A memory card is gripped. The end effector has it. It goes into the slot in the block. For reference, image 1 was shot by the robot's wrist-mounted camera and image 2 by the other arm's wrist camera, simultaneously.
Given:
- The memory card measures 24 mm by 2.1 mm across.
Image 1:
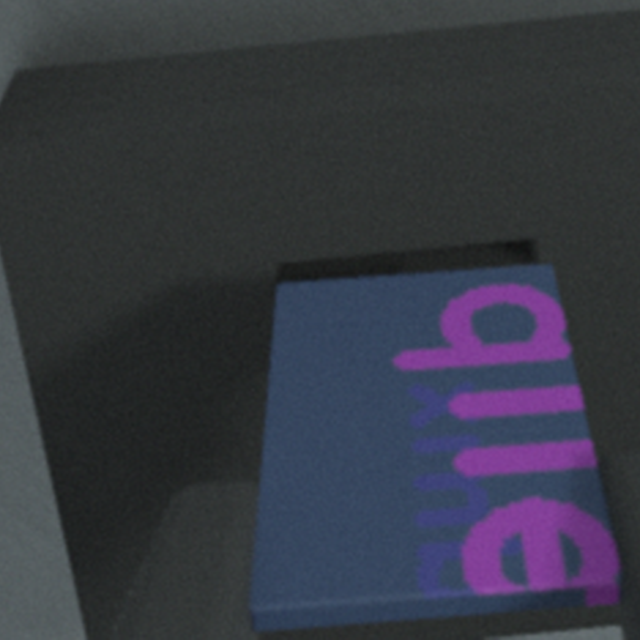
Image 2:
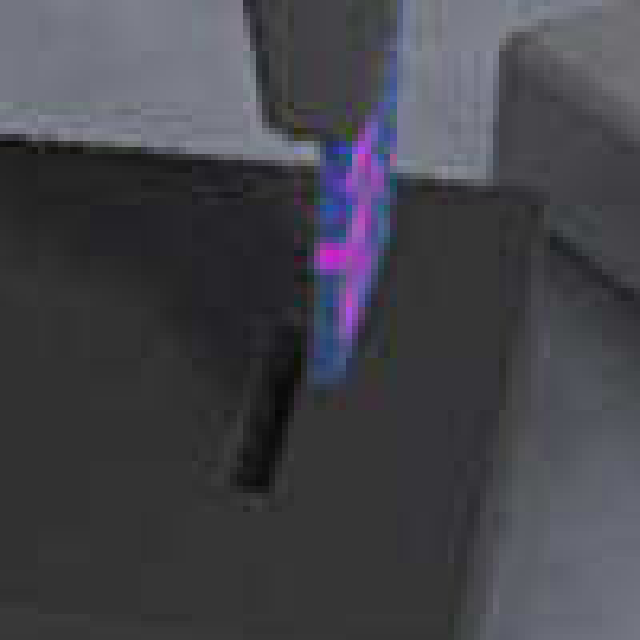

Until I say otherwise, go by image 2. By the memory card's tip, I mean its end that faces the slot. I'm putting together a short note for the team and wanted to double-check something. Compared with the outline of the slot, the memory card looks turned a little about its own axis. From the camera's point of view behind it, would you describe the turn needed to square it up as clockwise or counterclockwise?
Counterclockwise
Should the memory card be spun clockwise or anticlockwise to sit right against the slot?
anticlockwise
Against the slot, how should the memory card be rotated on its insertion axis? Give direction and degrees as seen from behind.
Anticlockwise 2°
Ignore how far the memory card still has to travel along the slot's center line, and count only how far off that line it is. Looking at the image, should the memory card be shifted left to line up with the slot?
Yes
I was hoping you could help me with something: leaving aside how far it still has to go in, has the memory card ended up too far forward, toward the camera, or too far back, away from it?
forward
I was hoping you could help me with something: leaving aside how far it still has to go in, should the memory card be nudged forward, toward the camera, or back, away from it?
back
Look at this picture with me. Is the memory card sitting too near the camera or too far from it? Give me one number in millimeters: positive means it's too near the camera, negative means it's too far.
+1.8 mm
